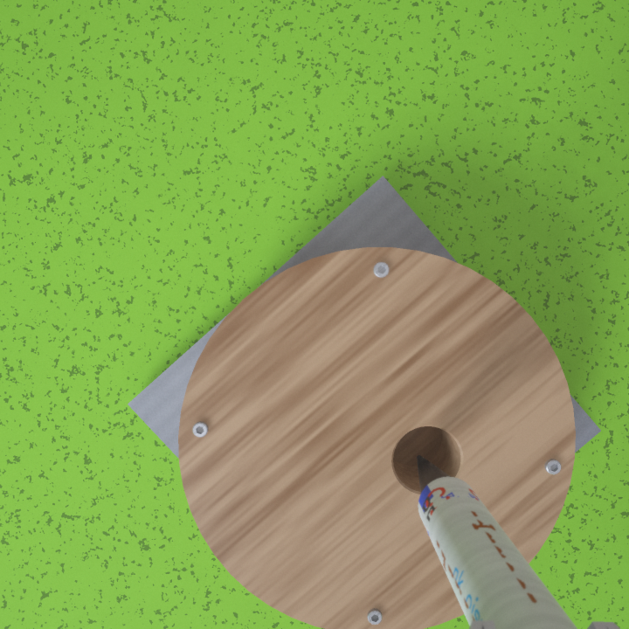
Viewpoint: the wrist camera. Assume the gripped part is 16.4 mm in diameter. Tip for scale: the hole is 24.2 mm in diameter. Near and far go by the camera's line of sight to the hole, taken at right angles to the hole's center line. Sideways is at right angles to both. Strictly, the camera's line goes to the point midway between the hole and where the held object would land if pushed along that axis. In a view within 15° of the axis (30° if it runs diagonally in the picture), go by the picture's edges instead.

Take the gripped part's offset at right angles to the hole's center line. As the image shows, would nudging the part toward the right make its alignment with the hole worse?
No
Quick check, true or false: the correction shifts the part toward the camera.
False
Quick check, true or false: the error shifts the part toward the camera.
True
